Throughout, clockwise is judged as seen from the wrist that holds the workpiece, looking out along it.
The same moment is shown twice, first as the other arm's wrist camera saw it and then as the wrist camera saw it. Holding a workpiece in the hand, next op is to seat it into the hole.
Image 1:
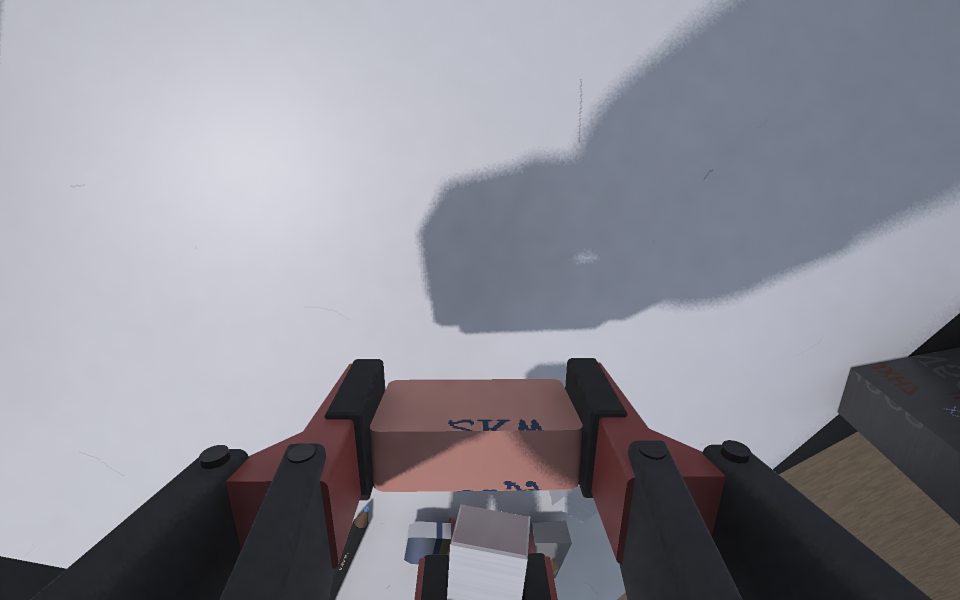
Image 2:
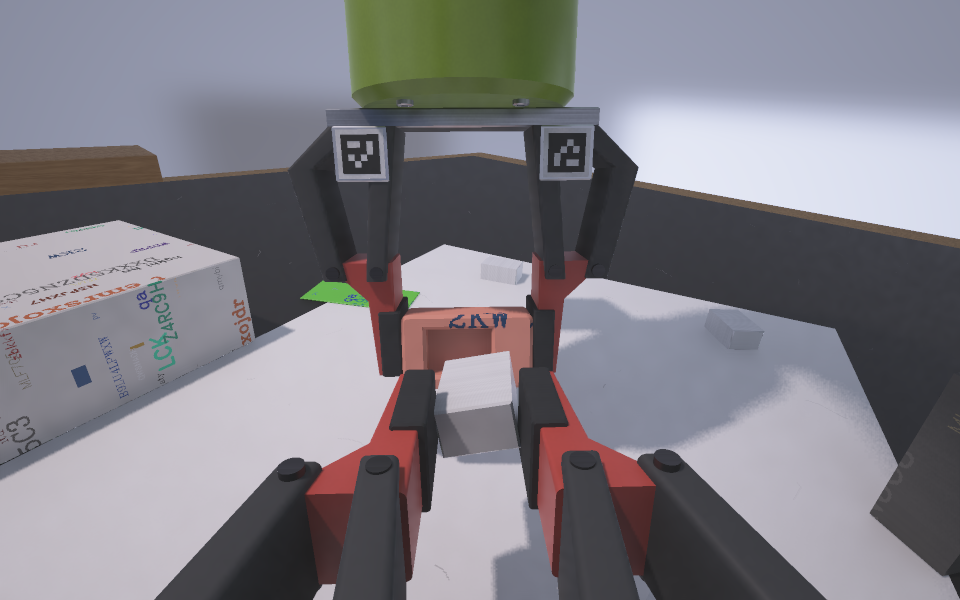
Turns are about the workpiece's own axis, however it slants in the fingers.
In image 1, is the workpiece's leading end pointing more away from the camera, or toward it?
Toward
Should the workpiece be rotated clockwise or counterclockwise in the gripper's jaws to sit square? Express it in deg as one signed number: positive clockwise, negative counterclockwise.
10
